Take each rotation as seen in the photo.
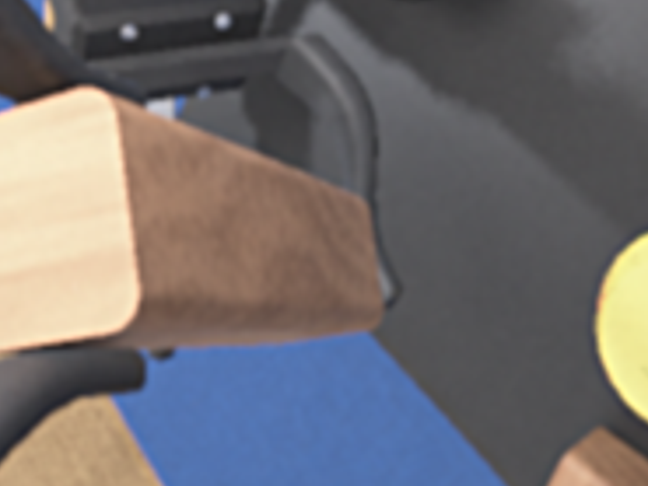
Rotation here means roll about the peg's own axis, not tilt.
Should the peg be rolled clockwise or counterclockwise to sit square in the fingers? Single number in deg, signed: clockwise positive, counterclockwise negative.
8.2

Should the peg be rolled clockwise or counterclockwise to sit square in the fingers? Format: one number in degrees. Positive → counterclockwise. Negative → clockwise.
-8.2
